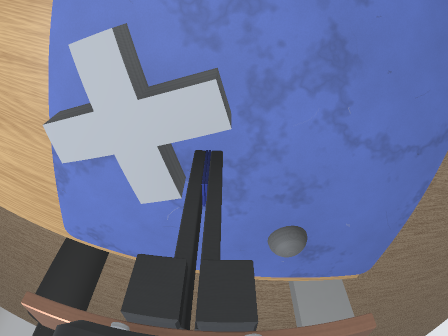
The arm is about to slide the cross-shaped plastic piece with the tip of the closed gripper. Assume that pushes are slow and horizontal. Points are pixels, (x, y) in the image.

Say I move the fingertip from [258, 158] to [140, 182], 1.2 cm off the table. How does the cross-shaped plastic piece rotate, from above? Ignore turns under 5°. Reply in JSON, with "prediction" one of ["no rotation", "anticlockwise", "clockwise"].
{"prediction": "clockwise"}

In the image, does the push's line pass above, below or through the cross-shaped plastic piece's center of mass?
Below it

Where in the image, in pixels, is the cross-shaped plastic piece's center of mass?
[130, 120]
